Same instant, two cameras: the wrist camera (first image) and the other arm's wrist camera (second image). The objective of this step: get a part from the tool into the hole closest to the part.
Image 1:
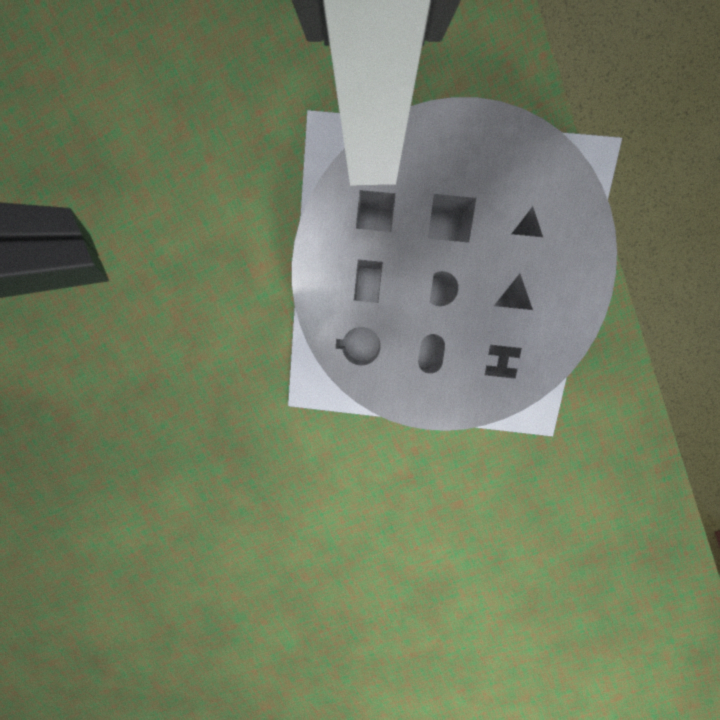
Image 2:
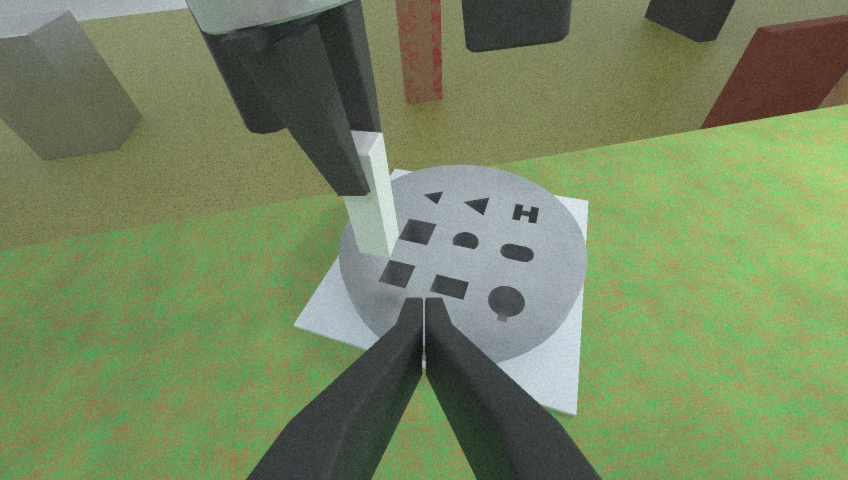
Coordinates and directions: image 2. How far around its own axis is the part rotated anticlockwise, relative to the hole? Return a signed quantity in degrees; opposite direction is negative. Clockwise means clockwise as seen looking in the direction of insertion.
6
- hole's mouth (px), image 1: (375, 211)
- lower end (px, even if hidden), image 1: (372, 161)
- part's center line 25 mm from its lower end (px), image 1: (373, 120)
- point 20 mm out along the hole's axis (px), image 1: (376, 195)
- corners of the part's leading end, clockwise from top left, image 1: (352, 138), (393, 137), (393, 183), (352, 184)
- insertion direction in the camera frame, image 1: [0.04, -0.14, 0.99]
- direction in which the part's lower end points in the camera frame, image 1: [0.04, -0.14, 0.99]
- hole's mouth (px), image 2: (397, 273)
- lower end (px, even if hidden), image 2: (379, 244)
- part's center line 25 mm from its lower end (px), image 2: (374, 219)
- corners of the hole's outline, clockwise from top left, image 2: (389, 259), (415, 265), (405, 288), (378, 281)
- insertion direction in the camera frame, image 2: [0.06, 0.67, 0.74]
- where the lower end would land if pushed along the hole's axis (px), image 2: (386, 274)
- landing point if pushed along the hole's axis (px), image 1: (372, 197)
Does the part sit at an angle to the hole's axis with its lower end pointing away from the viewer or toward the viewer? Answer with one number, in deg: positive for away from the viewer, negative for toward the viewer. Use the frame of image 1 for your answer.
0
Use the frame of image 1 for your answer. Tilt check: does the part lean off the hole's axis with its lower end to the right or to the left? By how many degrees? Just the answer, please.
0°
